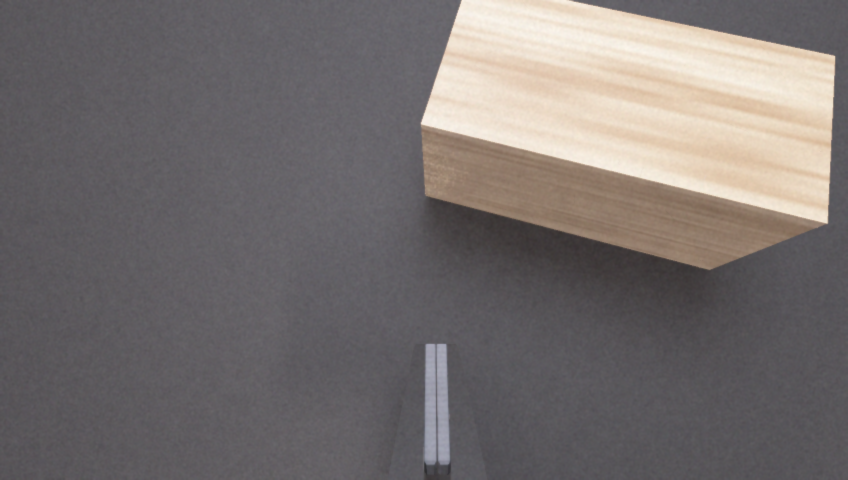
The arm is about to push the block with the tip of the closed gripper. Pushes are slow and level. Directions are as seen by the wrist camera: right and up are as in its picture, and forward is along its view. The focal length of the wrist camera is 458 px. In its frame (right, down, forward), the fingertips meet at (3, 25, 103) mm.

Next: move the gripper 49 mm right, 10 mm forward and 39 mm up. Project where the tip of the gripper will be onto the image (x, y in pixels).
(633, 184)

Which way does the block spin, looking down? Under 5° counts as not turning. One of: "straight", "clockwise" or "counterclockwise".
counterclockwise

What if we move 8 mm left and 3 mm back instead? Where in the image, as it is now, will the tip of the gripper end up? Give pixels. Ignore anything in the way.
(402, 352)
